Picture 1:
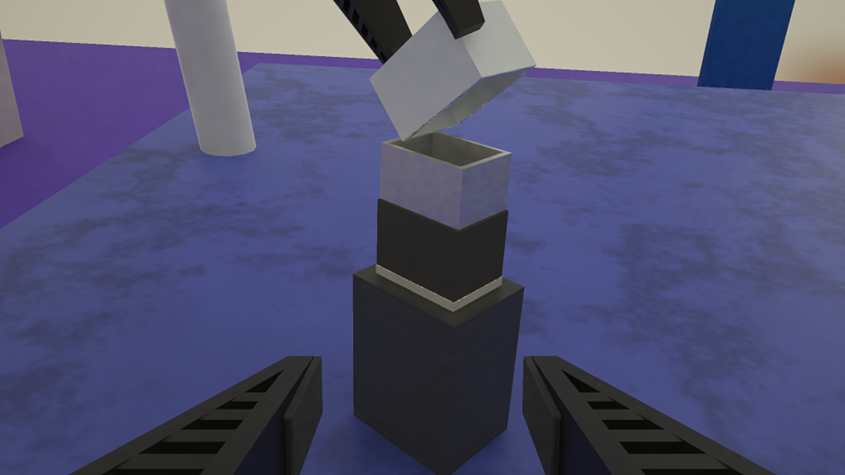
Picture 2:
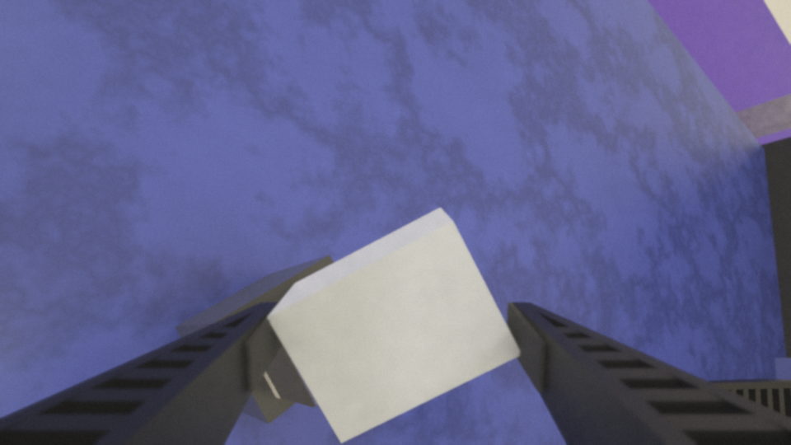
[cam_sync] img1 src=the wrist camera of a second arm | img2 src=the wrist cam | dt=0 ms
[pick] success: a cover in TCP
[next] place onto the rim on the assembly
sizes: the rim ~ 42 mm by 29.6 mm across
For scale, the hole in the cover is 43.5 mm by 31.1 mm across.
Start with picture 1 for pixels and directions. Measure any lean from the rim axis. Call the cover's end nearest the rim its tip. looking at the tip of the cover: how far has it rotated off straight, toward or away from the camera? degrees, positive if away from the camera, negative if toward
-28°
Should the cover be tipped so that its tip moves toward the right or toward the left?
Its tip should move toward the left.
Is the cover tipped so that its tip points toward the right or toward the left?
Its tip points toward the right.
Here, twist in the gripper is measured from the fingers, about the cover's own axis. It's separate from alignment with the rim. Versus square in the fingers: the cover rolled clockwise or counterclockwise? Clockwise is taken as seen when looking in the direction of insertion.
Counterclockwise
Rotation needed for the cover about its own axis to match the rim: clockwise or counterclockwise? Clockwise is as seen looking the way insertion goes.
Clockwise
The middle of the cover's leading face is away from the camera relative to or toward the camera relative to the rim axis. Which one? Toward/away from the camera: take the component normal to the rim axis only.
Away
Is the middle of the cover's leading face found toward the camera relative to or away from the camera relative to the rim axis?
Away
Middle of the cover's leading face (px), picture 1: (468, 104)
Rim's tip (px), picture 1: (445, 147)
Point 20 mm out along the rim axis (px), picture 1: (448, 96)
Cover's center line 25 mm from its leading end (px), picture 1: (438, 48)
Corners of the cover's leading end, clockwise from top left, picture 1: (402, 142), (482, 77), (537, 65), (457, 125)
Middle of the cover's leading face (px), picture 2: (395, 297)
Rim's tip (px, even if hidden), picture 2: (377, 331)
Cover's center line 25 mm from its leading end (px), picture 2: (395, 329)
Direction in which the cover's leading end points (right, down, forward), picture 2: [0.00, -0.14, 0.99]
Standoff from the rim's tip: 15.8 mm
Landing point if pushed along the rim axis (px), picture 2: (366, 301)
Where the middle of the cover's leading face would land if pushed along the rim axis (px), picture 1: (465, 143)
